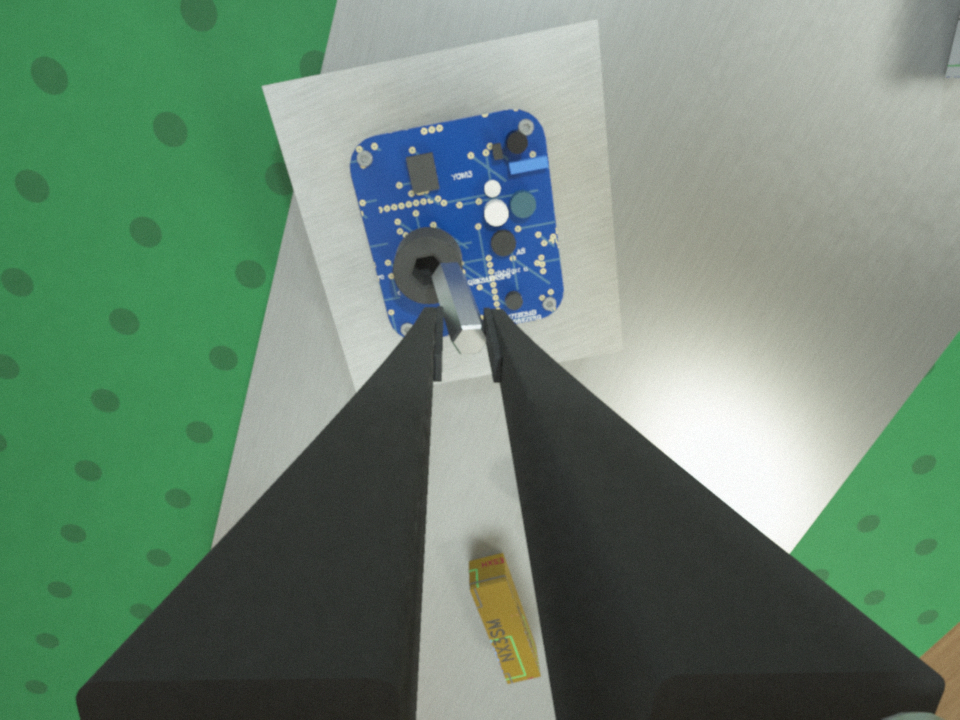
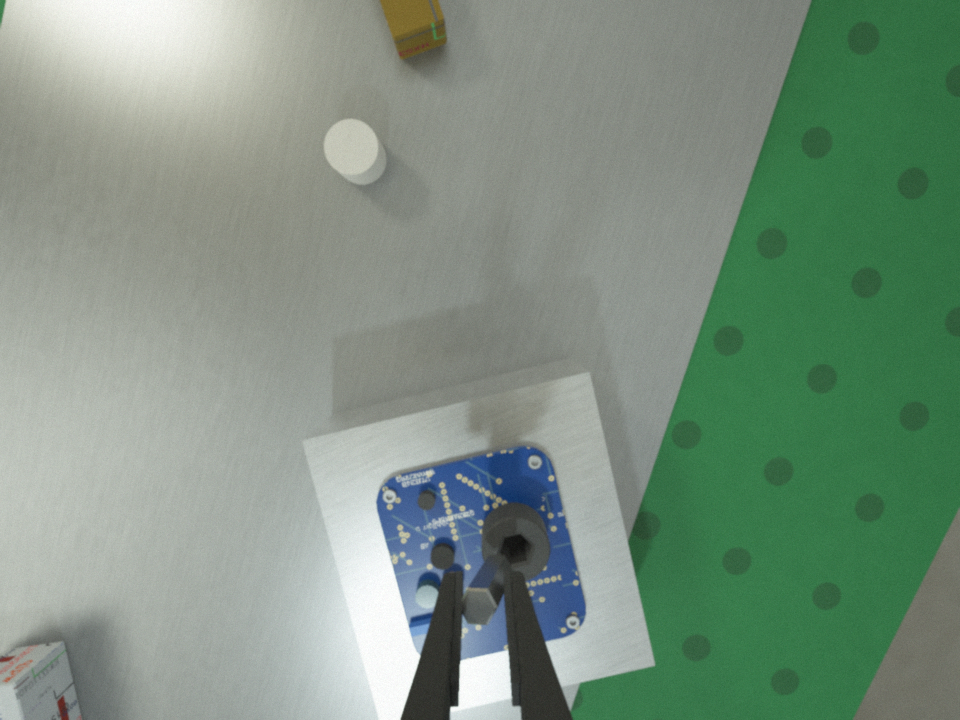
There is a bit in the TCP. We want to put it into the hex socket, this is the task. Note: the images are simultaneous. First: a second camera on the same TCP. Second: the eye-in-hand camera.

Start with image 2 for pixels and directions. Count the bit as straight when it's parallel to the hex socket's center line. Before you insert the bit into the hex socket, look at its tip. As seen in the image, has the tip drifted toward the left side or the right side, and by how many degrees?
The right side, 9 degrees
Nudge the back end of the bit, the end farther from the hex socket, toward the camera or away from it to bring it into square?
Away from it
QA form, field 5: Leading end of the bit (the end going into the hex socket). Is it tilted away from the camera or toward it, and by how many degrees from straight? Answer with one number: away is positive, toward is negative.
12°
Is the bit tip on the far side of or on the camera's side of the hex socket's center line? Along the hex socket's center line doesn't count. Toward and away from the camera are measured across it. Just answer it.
far side
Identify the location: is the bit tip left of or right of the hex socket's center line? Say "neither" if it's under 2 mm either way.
left
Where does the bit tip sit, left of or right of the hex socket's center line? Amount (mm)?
left, 6.1 mm
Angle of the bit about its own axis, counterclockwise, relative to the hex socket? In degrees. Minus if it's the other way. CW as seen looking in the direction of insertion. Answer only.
-13
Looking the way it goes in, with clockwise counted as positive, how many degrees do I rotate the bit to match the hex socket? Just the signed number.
-13
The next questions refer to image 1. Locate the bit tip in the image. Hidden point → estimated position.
x=448, y=274
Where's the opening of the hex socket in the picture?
x=427, y=271
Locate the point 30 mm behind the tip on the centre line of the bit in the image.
x=468, y=335
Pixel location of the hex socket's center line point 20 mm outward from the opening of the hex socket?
x=425, y=294
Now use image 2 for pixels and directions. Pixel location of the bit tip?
x=497, y=569
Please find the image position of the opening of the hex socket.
x=516, y=550
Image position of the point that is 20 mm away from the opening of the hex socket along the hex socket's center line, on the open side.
x=520, y=582
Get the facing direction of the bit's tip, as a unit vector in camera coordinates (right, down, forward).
[0.18, 0.08, 0.98]
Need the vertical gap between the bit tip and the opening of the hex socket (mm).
8.3 mm
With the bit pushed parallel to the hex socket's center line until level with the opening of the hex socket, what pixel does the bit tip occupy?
x=496, y=556
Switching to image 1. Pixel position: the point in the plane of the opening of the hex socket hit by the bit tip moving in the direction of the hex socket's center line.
x=448, y=266
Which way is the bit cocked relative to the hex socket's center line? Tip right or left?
left
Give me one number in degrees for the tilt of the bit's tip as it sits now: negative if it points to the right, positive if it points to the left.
+10°
